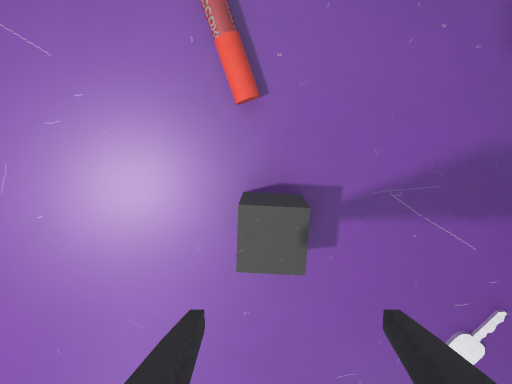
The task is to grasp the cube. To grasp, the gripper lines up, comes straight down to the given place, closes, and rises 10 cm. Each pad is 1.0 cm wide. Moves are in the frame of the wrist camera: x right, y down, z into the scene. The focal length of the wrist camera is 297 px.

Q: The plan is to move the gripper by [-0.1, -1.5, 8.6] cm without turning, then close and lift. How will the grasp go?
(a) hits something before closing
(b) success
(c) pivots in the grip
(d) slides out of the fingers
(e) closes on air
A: b

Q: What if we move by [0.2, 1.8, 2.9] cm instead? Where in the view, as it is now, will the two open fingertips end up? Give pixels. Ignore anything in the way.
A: [219, 331] and [359, 332]

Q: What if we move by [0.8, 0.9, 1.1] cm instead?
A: [229, 329] and [391, 329]

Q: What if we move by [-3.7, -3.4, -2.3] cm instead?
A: [59, 234] and [285, 232]

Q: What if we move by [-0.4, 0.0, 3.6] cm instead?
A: [208, 287] and [341, 286]
